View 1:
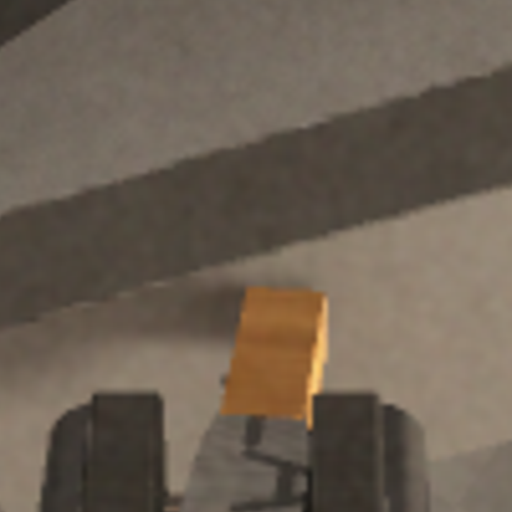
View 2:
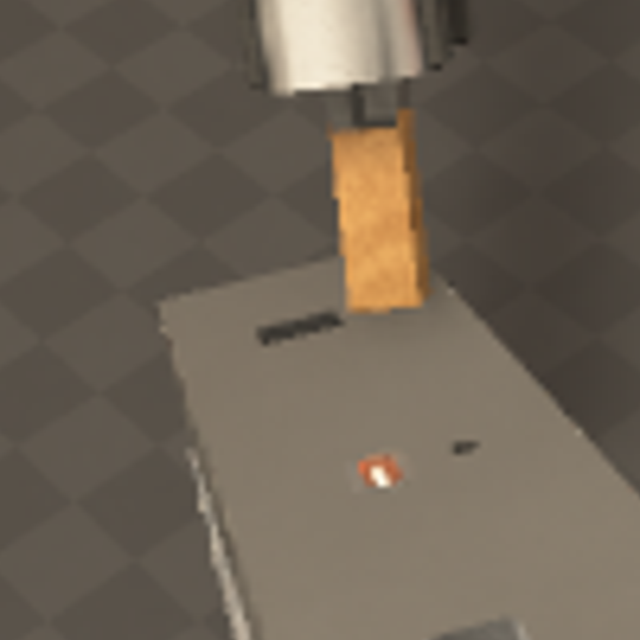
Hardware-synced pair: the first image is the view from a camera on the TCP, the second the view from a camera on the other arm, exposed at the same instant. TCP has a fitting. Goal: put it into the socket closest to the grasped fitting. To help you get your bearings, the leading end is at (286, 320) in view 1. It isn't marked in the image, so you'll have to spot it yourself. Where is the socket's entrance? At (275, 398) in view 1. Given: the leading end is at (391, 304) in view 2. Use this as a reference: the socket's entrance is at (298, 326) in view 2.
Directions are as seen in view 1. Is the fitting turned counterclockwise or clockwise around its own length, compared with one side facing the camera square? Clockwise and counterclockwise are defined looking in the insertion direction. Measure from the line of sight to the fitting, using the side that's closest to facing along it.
counterclockwise

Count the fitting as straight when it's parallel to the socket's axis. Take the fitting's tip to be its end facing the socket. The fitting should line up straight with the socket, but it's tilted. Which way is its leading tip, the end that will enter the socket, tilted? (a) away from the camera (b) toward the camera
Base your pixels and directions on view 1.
a

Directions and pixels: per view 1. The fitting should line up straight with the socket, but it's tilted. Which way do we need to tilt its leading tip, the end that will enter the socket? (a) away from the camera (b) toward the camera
b

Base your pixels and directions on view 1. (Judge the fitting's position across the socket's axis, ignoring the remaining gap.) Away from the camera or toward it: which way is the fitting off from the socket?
toward

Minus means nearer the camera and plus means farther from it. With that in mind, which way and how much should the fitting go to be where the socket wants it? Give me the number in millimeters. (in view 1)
+10.0 mm

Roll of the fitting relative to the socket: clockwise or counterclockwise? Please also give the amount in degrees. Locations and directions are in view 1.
18° clockwise

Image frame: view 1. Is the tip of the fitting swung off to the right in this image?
Yes.

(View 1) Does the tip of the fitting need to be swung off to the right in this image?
No.
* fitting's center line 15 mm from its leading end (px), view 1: (267, 419)
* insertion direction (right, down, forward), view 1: [-0.02, -0.71, 0.70]
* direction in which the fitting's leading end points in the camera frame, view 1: [0.10, -0.64, 0.76]
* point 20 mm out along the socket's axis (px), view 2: (253, 134)
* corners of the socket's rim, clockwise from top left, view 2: (257, 328), (331, 310), (341, 325), (264, 344)
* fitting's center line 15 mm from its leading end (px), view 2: (374, 154)
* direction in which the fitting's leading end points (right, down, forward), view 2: [0.10, 0.99, 0.10]
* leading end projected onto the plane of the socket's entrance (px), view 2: (393, 312)
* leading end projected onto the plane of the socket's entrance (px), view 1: (286, 314)

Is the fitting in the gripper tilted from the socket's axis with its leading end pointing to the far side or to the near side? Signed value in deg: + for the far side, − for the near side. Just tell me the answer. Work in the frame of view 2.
-6

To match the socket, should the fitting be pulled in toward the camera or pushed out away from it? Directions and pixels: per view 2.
Pushed out

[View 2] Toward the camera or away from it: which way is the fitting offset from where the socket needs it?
Toward
